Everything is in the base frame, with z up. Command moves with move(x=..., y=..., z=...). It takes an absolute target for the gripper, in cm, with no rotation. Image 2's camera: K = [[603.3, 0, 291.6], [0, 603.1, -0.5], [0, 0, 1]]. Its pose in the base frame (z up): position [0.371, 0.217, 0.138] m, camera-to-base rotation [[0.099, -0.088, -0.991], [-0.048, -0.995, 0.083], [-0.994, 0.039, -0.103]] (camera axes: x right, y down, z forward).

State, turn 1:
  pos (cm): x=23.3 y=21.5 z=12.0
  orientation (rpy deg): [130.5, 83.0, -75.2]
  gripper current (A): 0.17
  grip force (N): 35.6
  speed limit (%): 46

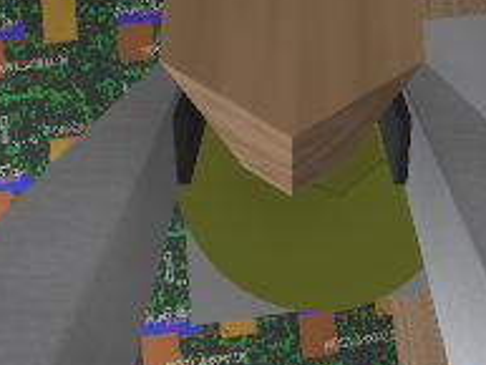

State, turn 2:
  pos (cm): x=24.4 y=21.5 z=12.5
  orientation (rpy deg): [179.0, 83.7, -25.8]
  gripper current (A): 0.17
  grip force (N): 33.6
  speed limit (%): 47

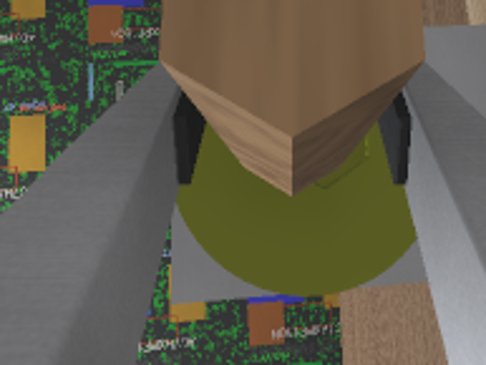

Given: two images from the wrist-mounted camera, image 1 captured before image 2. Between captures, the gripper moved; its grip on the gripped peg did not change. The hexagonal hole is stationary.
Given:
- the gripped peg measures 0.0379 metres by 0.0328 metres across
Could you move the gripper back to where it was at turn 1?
move(x=23.3, y=21.5, z=12.0)
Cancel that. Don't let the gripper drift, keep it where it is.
move(x=24.4, y=21.5, z=12.5)
